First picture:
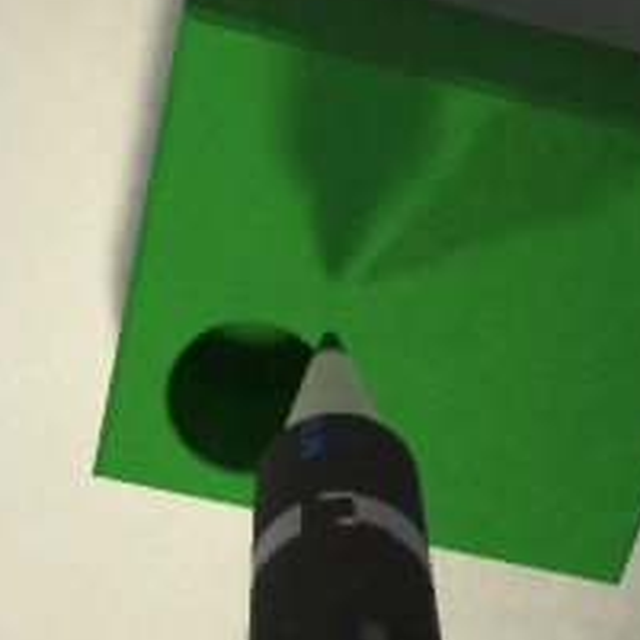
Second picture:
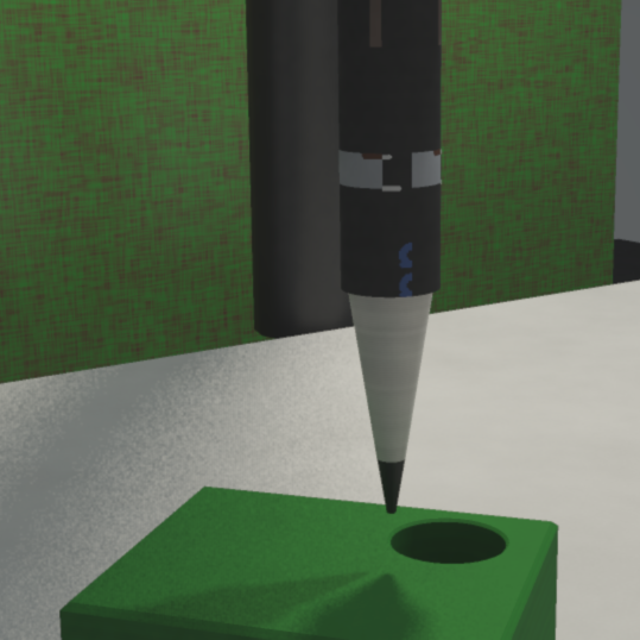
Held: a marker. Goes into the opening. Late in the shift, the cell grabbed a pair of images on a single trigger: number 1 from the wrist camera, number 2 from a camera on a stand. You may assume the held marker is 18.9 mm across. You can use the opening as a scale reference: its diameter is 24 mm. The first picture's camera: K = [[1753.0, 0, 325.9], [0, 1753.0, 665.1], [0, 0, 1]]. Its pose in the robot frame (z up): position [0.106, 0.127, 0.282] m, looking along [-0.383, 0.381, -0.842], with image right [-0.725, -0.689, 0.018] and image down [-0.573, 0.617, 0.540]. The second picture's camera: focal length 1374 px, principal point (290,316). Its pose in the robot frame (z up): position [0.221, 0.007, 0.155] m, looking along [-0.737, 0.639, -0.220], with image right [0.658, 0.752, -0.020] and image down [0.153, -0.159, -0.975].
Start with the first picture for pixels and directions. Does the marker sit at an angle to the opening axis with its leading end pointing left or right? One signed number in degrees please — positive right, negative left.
0
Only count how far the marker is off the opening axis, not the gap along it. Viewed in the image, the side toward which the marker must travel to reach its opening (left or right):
Left
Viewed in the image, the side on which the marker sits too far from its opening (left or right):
Right
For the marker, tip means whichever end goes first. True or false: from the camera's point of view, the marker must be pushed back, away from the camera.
True
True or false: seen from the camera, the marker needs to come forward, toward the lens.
False
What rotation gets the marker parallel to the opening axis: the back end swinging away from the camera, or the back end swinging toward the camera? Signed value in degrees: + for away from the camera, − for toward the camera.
0
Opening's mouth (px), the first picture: (249,399)
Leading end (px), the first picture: (329,337)
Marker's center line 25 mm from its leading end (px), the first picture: (333,414)
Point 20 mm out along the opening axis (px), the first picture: (246,460)
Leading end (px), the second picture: (391,512)
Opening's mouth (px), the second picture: (448,540)
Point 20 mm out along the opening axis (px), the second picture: (448,448)
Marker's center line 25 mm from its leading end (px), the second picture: (390,389)
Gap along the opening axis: 11.4 mm
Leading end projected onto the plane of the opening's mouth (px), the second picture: (391,566)
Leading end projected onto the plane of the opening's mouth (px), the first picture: (327,306)
